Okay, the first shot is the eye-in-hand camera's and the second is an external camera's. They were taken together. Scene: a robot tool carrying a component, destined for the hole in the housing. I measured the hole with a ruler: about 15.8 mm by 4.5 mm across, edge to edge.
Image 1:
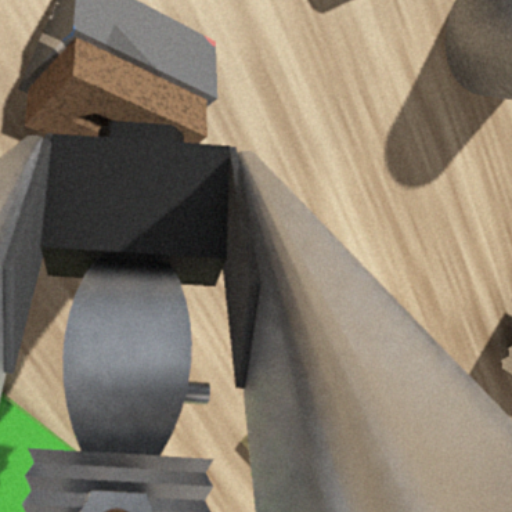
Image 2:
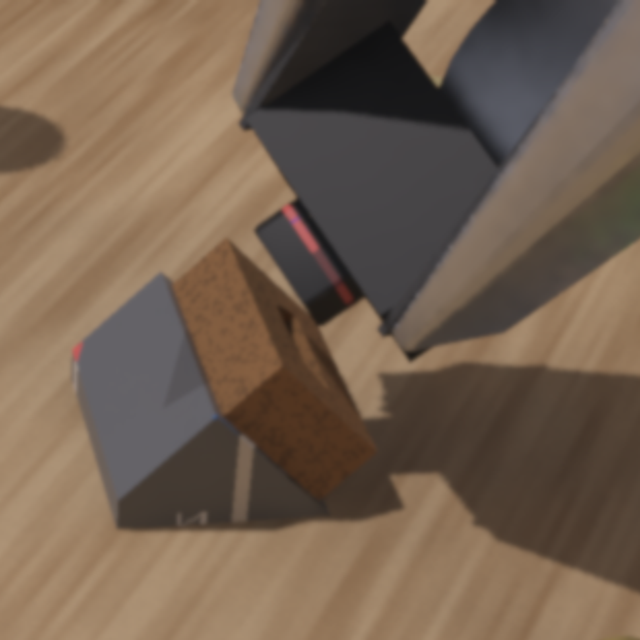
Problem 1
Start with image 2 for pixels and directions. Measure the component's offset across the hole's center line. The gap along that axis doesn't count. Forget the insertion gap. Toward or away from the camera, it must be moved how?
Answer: Away from the camera

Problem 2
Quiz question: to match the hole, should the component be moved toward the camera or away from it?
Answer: Away from it

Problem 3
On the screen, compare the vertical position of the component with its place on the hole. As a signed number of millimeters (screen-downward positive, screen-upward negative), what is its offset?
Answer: -6.9 mm

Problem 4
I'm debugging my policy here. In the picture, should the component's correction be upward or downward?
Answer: Downward

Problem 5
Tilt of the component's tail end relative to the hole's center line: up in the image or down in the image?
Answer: down

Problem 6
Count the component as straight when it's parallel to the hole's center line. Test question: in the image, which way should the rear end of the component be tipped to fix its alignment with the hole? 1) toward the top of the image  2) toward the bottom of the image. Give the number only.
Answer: 1

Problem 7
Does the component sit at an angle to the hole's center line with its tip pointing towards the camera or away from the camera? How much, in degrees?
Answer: towards, 10°

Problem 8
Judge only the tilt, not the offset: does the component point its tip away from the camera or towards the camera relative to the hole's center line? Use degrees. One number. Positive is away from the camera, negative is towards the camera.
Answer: -10

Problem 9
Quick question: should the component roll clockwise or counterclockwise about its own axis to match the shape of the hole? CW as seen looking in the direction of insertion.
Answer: clockwise

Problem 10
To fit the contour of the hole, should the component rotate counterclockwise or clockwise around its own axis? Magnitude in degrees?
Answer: clockwise, 33°

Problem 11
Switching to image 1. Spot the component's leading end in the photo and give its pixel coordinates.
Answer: (141, 126)

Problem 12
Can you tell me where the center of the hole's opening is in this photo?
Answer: (116, 131)

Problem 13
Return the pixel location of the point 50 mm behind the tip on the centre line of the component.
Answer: (122, 434)

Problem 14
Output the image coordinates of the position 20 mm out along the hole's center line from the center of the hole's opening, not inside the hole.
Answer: (112, 228)

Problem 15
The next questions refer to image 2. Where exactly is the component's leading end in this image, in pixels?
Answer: (282, 273)

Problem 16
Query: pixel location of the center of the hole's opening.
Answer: (300, 341)

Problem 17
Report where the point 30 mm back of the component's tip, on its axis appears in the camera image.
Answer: (513, 116)

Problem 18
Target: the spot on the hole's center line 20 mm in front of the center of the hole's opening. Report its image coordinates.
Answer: (437, 224)

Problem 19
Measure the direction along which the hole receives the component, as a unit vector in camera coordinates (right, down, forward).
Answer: [-0.75, 0.62, 0.24]

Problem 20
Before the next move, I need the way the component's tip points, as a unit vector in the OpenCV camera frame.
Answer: [-0.83, 0.56, 0.06]

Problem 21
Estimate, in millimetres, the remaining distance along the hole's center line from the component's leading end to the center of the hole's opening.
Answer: 4.2 mm

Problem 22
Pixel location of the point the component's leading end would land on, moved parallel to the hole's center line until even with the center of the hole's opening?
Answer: (253, 299)

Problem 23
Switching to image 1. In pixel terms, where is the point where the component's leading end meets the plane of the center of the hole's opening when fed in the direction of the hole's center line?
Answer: (142, 106)

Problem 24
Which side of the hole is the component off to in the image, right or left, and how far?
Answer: Right, 4.3 mm

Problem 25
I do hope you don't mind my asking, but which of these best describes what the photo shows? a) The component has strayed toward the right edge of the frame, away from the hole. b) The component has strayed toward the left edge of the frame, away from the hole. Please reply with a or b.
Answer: a
